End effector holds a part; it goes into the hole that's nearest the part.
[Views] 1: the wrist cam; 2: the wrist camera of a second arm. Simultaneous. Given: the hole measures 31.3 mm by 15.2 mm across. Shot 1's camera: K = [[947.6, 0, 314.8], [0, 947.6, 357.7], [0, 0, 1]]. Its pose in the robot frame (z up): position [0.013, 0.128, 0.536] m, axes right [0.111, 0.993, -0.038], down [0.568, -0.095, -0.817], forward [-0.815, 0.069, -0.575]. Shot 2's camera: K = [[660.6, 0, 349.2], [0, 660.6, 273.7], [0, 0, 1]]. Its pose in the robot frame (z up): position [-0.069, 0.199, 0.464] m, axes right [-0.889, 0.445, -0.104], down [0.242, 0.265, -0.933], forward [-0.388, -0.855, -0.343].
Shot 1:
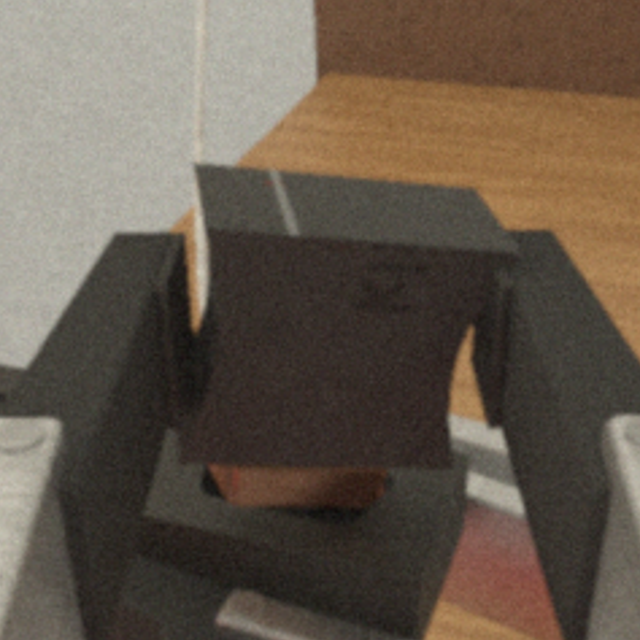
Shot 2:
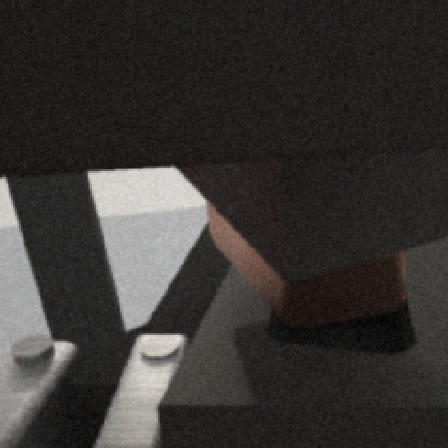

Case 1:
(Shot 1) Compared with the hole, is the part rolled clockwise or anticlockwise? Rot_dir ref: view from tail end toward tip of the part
Anticlockwise
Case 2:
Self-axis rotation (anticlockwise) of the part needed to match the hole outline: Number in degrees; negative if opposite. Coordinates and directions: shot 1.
-30
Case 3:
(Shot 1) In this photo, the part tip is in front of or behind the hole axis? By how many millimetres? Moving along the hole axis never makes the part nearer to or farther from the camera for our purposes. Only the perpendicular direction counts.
6 mm in front
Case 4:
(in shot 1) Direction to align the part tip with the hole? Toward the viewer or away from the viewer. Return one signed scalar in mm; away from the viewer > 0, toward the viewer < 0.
6
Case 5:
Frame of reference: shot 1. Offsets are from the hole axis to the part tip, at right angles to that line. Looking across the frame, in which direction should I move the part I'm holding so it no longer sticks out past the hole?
To the left.
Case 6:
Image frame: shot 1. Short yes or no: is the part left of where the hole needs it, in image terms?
No
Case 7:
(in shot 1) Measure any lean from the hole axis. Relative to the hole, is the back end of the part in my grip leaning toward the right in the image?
Yes
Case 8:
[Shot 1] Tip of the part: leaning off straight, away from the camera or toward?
Away
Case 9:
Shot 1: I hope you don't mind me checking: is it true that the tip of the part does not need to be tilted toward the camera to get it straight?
No
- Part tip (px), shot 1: [297, 480]
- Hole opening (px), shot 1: [290, 481]
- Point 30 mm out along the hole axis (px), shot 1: [284, 310]
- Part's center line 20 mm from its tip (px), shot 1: [320, 370]
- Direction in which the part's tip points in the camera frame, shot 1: [-0.16, 0.83, 0.53]
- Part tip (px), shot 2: [292, 266]
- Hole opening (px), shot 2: [341, 294]
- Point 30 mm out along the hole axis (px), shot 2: [340, 21]
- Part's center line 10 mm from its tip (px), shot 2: [289, 181]
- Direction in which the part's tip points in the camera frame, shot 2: [-0.01, 0.86, 0.50]
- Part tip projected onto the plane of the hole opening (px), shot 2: [294, 305]
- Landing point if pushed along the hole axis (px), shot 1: [298, 506]
